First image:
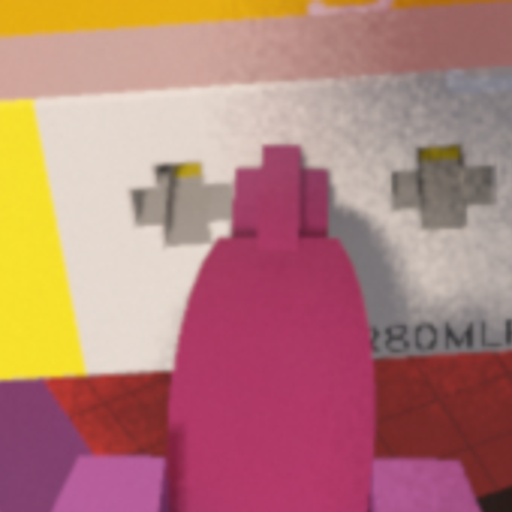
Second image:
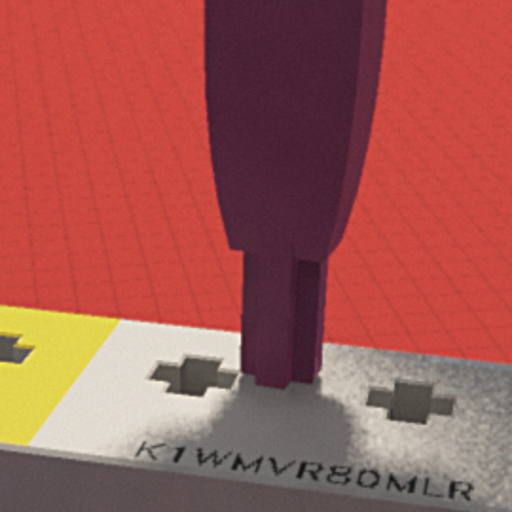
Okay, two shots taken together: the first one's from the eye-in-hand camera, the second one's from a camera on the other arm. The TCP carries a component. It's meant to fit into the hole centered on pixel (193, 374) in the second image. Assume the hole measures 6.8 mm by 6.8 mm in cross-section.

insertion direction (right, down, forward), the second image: [-0.04, 0.87, 0.49]
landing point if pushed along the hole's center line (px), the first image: (281, 180)
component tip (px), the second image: (280, 372)
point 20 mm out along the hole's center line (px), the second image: (193, 132)

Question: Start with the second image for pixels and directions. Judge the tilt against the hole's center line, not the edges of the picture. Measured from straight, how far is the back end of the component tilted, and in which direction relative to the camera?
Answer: 2°, away from the camera

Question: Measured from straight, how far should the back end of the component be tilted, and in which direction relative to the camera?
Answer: 2°, toward the camera

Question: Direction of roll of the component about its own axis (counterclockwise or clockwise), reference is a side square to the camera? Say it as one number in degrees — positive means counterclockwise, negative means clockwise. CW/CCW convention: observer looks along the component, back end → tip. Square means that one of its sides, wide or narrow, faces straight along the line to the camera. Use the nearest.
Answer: -15
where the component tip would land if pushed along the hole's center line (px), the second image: (280, 375)
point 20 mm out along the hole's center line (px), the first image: (165, 395)

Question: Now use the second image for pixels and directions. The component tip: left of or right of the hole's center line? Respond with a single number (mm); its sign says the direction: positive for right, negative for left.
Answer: 7.1

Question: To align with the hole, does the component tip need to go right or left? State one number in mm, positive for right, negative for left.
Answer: -7.1
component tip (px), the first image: (281, 183)
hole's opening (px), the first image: (183, 207)
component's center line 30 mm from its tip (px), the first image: (271, 469)

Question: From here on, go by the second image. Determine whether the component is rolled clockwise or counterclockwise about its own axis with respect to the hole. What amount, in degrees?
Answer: clockwise, 5 degrees

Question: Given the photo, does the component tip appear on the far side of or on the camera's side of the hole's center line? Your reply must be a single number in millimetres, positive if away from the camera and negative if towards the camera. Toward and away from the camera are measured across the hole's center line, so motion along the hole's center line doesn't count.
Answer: 0.1
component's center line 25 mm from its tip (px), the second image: (295, 59)

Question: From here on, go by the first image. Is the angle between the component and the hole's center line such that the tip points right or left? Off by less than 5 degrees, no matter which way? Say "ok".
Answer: ok

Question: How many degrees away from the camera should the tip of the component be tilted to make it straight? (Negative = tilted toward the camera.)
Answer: -2°
